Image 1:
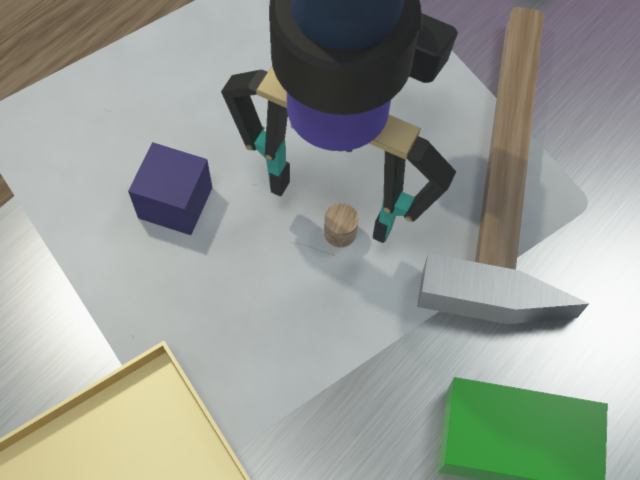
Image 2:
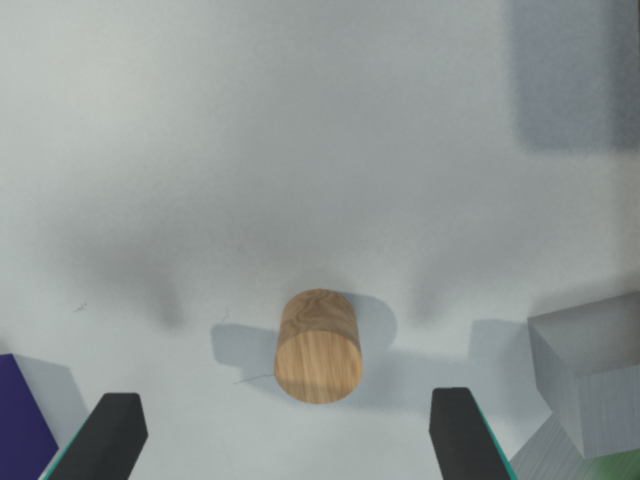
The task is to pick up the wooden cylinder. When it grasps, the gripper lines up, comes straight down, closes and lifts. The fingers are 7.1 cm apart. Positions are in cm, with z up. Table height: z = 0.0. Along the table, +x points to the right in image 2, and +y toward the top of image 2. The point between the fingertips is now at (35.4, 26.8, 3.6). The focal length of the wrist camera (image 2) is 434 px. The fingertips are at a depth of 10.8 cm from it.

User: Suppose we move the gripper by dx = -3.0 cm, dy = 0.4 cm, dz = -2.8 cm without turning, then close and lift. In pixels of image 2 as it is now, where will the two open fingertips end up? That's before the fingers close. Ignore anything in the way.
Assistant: (79, 335) and (310, 331)

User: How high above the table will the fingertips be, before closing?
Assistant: 0.8 cm

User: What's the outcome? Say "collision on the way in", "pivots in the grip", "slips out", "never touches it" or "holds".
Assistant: collision on the way in
